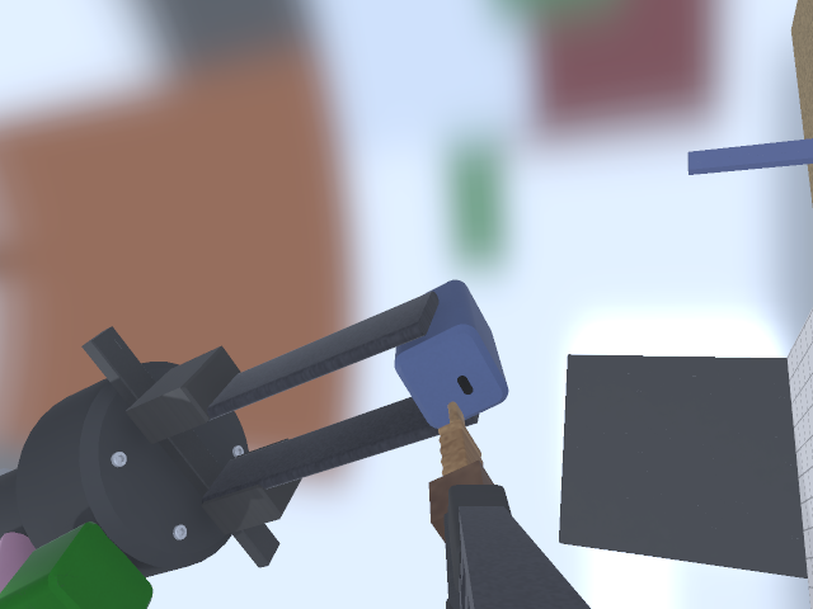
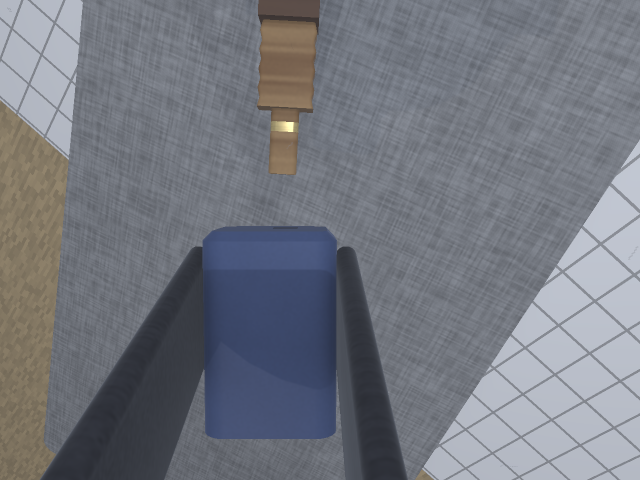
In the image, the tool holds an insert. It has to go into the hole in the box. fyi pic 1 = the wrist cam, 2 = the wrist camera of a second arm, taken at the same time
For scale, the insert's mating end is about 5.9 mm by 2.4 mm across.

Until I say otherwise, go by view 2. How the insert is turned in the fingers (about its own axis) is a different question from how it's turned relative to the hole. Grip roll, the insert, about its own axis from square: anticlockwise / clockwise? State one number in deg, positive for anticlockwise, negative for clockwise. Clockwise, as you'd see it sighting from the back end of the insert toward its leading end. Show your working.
Across its leading end, its midline runs from (268,173) to (295,174)
Square in the fingers, that would run from (270,173) to (294,174)
So it's rolled about 29° anticlockwise
Answer: 29
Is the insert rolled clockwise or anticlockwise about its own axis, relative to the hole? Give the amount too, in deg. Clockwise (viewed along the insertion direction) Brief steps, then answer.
Across its leading end, its midline runs from (268,173) to (295,174)
Matched to the hole, that would run from (268,173) to (295,174)
So it's rolled about 0°
Answer: 0 deg
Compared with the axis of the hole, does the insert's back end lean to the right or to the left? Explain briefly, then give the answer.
Leading end at (282,174)
30 mm back along its center line: (289,28)
If it were straight, that would be at (281,28)
The difference has a component of 7.7 px to the right
At about 4.84 px/mm, that's 7.7 / 4.84 = 1.6 mm
Its back end leans asin(1.6 / 30) = 3° that way, so its leading end points to the left
Answer: Right
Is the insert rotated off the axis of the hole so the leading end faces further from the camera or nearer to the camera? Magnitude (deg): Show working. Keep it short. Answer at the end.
If it were straight, the insert would be seen about 93° from end-on
It's seen about 92° from end-on
Its back end leans 93 - 92 = 1° nearer to the camera, so its leading end points further from the camera
Answer: Further, 1 deg
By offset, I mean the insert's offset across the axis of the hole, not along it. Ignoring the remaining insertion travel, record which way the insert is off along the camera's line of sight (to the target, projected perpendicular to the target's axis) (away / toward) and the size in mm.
Toward, 3.3 mm
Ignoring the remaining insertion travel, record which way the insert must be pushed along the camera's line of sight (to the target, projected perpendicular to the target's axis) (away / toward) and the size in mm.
Away, 3.3 mm
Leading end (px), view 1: (455,410)
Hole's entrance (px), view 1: (465,385)
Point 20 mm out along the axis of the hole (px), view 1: (471,424)
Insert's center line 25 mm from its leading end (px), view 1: (464,474)
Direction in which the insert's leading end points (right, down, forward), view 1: [0.00, -0.39, 0.92]
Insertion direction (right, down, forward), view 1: [0.02, -0.34, 0.94]
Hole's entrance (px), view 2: (285,227)
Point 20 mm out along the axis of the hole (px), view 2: (285,135)
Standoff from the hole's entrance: 11.5 mm
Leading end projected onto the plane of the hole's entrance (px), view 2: (282,228)
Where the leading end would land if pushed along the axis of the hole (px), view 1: (453,389)
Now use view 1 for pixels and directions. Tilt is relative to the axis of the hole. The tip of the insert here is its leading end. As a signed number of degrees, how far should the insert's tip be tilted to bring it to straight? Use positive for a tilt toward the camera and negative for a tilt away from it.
-3°
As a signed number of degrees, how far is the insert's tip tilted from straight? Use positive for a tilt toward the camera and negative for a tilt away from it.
+3°
